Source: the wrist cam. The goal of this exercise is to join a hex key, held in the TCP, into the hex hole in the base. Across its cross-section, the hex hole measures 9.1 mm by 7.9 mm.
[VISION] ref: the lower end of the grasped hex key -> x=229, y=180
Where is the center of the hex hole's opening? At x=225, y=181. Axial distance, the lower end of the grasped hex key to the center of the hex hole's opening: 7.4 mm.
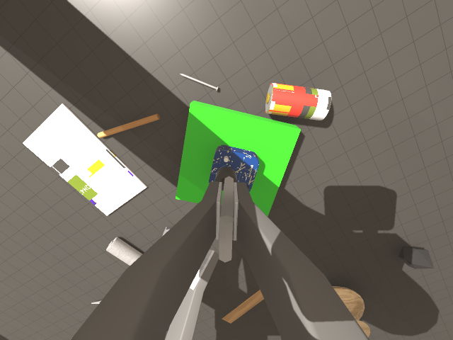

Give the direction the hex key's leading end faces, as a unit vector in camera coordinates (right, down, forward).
[0.03, -0.34, 0.94]
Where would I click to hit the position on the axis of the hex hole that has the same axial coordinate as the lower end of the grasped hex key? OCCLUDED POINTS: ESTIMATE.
x=225, y=186
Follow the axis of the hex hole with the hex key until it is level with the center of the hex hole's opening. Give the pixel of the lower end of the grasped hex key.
x=229, y=176
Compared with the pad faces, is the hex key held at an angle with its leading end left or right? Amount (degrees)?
right, 1°
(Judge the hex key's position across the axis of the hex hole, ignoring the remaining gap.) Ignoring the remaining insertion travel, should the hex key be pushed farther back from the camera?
Yes.
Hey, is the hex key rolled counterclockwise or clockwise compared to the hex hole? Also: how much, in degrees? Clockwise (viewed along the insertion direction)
Hard to tell from this view: probably between 4° clockwise and 24° counterclockwise. I'd look again from closer, or from another side.
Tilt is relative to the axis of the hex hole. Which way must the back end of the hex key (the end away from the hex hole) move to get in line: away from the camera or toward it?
Away from the camera
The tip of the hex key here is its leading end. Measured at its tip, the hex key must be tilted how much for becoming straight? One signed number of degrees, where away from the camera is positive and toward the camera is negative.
-4°
